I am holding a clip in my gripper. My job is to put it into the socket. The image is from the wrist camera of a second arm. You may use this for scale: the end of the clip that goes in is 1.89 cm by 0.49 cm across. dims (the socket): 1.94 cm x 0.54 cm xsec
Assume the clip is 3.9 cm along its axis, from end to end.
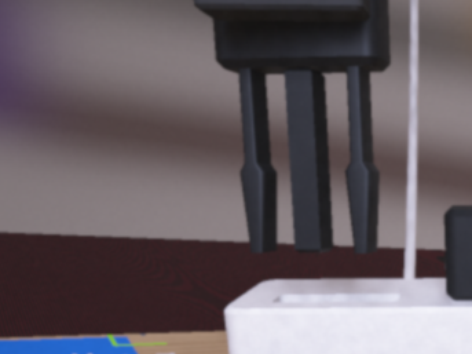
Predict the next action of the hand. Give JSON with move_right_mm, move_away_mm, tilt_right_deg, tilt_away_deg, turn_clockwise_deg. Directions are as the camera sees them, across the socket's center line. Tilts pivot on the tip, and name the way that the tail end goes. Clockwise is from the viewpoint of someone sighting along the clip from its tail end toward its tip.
{"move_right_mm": 2.9, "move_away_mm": 9.4, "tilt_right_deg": -1, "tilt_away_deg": -6, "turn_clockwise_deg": -9}
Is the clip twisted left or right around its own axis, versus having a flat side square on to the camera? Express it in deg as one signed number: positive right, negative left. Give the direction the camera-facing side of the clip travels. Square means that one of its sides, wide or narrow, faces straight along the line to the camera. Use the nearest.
-22
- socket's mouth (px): [337, 298]
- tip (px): [314, 251]
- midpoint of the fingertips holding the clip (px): [302, 30]
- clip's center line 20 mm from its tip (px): [306, 106]
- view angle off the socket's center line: 78°
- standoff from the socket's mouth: 8.9 mm
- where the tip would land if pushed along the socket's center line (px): [319, 312]
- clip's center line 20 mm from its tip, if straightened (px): [303, 105]
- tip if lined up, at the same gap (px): [333, 241]
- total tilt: 6°
